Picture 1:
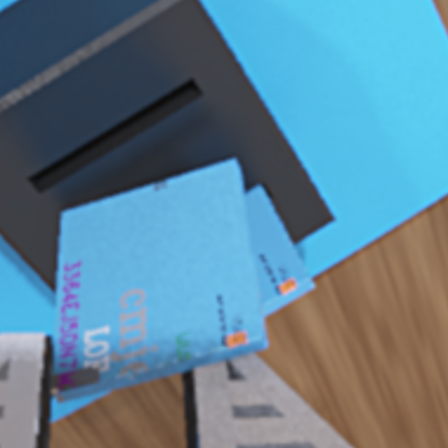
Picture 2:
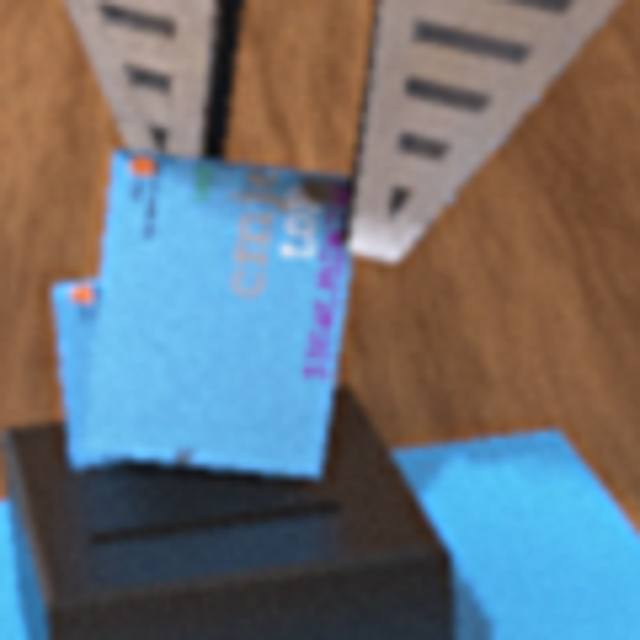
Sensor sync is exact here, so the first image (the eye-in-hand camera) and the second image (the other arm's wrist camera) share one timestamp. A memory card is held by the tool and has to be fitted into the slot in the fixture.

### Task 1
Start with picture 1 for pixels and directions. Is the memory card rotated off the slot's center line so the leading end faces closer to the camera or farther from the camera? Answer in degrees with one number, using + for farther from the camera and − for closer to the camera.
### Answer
4
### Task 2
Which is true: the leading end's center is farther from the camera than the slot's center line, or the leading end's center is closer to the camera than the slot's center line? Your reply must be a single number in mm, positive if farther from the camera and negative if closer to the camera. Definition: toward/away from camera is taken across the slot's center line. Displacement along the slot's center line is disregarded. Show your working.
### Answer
Picture 1: leading end at (150, 191), slot at (114, 137)
Picture 2: leading end at (201, 461), slot at (215, 522)
Let g be the gap along the axis, d the offset away from picture 1's camera, and s the offset to the right in picture 1
s ≈ 1.8 mm
In picture 1 it looks 8.3 mm out along the axis: 0.6 g + 0.8 d - 0.01 s = 8.3
In picture 2 it looks 6.3 mm out along the axis: 0.92 g + 0.38 d + 0.04 s = 6.3
Solving: g = 3.6 mm, d = 7.7 mm
So: 7.7
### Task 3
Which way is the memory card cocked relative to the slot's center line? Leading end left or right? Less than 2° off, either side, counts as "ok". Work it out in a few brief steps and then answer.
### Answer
Leading end at (150, 191)
30 mm back along its center line: (157, 359)
If it were straight, that would be at (214, 355)
The difference has a component of 54.8 px left
At about 9.24 px/mm, that's 54.8 / 9.24 = 5.9 mm
Its back end leans asin(5.9 / 30) = 11° that way, so its leading end points right
So: right
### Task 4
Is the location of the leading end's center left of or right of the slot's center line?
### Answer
right
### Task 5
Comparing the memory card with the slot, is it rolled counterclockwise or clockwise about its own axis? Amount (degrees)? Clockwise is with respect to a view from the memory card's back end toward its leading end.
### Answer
clockwise, 9°
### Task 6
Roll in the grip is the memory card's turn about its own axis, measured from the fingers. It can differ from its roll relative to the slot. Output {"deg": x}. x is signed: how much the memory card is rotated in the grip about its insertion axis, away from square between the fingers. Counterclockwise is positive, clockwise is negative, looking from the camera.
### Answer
{"deg": 21}
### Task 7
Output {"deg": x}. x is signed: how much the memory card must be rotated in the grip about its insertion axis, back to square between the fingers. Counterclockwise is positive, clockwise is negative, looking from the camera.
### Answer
{"deg": -21}
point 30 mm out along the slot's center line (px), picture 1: (173, 294)
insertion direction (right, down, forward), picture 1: [-0.21, -0.46, 0.87]
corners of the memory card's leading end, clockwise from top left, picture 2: (83, 444), (318, 469), (318, 478), (82, 453)
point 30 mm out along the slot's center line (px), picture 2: (191, 233)
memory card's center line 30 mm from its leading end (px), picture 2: (236, 185)
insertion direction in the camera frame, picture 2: [0.07, 0.92, 0.39]
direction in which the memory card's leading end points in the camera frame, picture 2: [-0.12, 0.88, 0.46]
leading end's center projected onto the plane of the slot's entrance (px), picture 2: (203, 493)
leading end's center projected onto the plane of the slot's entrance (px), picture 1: (144, 175)
